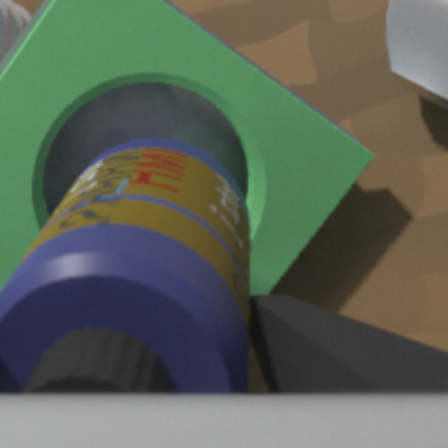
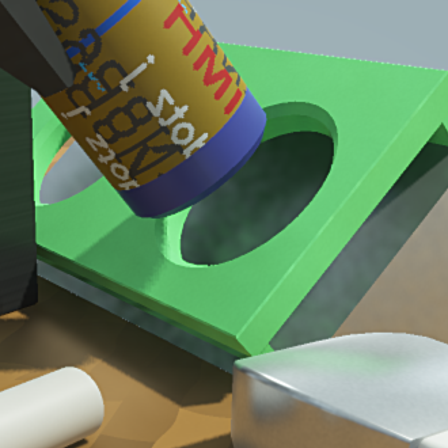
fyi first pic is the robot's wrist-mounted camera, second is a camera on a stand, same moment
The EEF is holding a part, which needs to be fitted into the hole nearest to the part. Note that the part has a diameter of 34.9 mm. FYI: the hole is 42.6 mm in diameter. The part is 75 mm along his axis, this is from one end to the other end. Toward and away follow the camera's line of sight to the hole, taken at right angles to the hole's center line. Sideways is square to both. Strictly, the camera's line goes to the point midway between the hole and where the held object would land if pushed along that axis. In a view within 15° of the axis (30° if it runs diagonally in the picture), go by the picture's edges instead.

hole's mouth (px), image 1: [148, 189]
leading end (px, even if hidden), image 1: [157, 224]
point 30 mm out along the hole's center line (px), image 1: [164, 226]
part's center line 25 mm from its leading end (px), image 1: [141, 273]
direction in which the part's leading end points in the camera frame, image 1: [0.20, -0.25, 0.95]
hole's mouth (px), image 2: [242, 182]
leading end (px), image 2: [203, 169]
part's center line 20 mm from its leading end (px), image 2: [147, 93]
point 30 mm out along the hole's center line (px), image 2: [163, 80]
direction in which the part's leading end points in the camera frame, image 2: [0.57, 0.67, 0.47]
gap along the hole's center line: 7.4 mm
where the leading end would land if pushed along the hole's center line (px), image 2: [222, 192]
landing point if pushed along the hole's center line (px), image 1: [154, 214]
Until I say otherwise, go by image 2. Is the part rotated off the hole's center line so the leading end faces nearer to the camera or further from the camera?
nearer
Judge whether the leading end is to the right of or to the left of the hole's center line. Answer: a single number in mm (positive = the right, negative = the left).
-4.9
